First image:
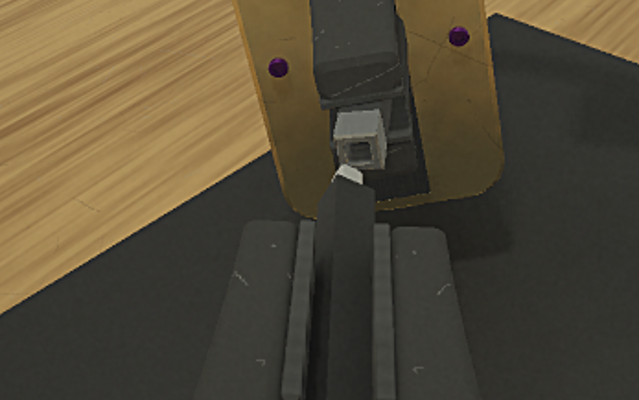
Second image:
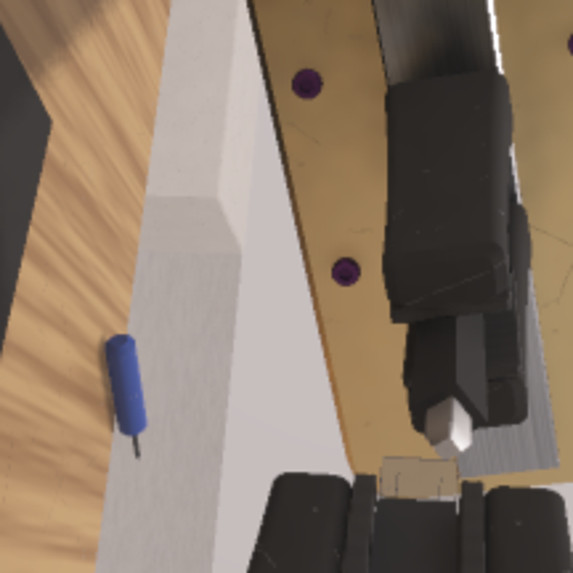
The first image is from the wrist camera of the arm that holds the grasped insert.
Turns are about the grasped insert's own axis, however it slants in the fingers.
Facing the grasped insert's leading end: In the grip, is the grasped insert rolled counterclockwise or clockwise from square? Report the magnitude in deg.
Counterclockwise, 26°
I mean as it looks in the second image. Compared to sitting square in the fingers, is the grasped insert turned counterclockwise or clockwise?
Counterclockwise
